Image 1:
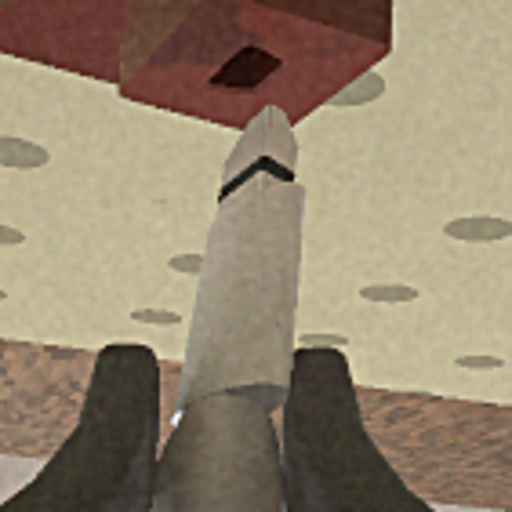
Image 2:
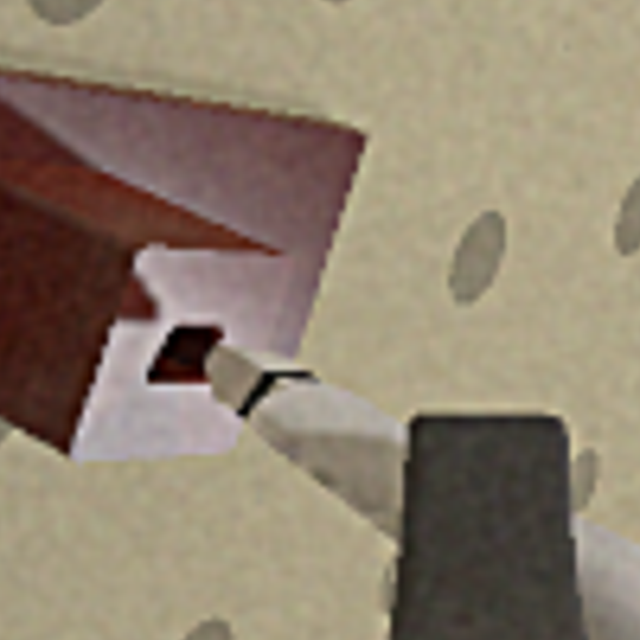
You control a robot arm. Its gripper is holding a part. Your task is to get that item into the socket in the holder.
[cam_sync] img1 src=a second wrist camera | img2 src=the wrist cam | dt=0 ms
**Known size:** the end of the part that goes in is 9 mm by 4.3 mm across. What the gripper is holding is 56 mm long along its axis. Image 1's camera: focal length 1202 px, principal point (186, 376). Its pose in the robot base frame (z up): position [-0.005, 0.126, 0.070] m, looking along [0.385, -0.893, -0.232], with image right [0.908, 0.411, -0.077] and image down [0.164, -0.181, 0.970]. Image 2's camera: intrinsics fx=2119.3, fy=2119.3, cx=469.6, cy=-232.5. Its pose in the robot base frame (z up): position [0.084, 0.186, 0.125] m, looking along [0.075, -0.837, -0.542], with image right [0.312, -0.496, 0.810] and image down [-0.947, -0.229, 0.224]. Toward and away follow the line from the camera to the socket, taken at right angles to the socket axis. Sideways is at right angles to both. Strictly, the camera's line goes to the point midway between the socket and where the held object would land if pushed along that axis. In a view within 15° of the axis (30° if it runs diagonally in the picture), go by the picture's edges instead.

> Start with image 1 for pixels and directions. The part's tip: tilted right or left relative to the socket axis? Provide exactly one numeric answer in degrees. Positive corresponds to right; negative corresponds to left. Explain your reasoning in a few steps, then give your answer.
Tip at (268, 117)
30 mm back along its center line: (226, 412)
If it were straight, that would be at (248, 422)
The difference has a component of 22.2 px left
At about 11.2 px/mm, that's 22.2 / 11.2 = 2.0 mm
Its tail end leans asin(2.0 / 30) = 4° that way, so its tip points right
Final answer: 4
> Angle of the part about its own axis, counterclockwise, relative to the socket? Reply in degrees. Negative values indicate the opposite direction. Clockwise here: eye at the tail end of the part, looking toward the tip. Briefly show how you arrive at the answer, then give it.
Across its tip, its midline runs from (259, 113) to (278, 121)
Matched to the socket, that would run from (258, 113) to (278, 121)
So it's rolled about 1° clockwise
Final answer: -1
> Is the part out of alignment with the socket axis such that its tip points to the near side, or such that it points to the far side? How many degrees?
Far side, 5°
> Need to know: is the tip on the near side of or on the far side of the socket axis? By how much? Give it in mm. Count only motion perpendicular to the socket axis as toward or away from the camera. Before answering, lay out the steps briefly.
Image 1: tip at (268, 117), socket at (247, 73)
Image 2: tip at (224, 356), socket at (188, 354)
Let g be the gap along the axis, d the offset away from image 1's camera, and s the offset to the right in image 1
s ≈ 2.4 mm
In image 1 it looks 3.9 mm out along the axis: 0.89 g + 0.46 d - 0.01 s = 3.9
In image 2 it looks -1.2 mm across the axis (down is positive): -0.66 d - 0.75 s = -1.2
Solving: g = 4.9 mm, d = -0.9 mm
Final answer: Near side, 0.9 mm
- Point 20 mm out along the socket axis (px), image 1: (233, 267)
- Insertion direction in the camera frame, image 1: [0.08, -0.97, 0.23]
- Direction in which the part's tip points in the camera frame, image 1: [0.14, -0.94, 0.32]
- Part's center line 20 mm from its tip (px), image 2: (389, 471)
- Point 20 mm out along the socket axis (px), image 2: (364, 442)
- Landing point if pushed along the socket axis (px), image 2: (182, 335)
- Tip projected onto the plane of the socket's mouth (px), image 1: (271, 70)
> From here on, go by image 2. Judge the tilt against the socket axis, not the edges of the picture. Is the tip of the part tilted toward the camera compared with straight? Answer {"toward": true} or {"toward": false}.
{"toward": false}
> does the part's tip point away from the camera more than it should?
yes
